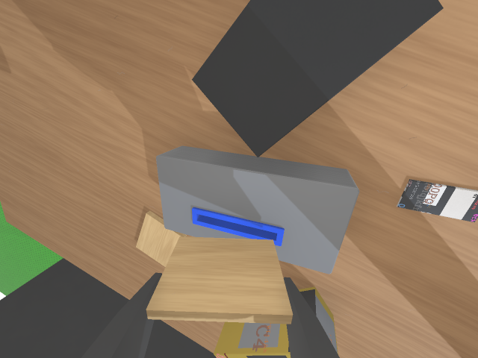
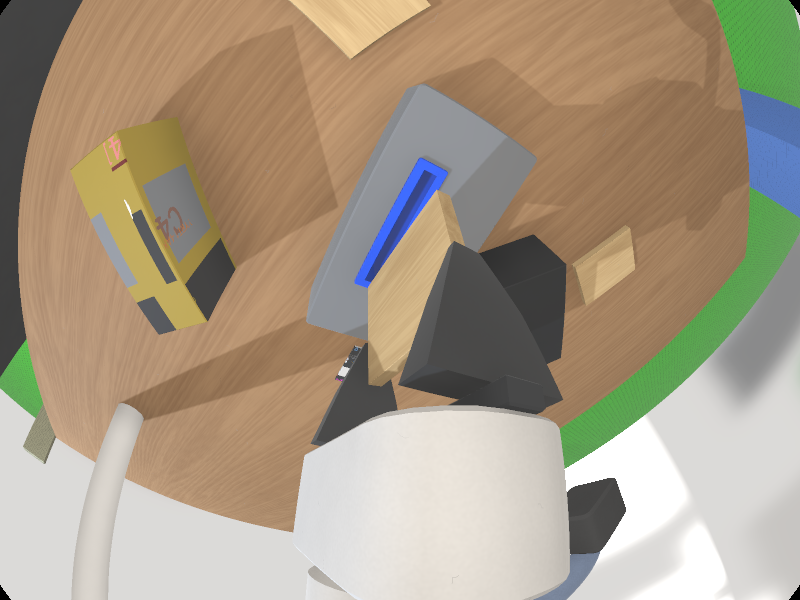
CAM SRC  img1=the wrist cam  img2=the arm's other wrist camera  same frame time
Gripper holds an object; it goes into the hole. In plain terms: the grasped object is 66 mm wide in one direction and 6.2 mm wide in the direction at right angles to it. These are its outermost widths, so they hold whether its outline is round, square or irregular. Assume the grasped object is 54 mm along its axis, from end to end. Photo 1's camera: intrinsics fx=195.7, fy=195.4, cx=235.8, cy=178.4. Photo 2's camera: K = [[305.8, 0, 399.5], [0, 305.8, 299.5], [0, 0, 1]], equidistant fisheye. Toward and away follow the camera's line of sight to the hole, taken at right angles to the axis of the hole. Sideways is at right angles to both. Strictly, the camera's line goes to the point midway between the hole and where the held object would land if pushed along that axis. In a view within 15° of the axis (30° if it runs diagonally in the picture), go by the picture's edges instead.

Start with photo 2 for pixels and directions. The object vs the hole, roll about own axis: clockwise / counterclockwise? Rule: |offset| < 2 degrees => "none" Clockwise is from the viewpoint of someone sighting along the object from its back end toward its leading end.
none
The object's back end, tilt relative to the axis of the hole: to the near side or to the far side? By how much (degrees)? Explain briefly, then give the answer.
If it were straight, the object would be seen about 28° from end-on
It's seen about 44° from end-on
Its back end leans 44 - 28 = 16° to the far side, so its leading end points to the near side
Final answer: far side, 16 degrees
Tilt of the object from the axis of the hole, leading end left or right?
right
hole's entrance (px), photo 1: (234, 226)
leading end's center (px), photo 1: (226, 241)
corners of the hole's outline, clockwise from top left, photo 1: (196, 213), (277, 233), (276, 240), (196, 220)
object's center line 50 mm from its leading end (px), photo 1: (220, 309)
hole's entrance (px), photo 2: (398, 230)
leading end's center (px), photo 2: (403, 246)
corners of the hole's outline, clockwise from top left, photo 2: (424, 169), (436, 176), (376, 284), (364, 280)
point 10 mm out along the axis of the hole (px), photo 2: (401, 238)
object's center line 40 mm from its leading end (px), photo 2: (410, 321)
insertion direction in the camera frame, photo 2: [-0.14, -0.59, 0.80]
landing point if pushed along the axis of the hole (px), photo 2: (397, 230)
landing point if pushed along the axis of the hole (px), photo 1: (234, 226)
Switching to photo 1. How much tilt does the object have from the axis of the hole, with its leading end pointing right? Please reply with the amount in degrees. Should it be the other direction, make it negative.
-15
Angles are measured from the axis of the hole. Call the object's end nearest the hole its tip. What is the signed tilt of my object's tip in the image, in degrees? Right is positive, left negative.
-15°
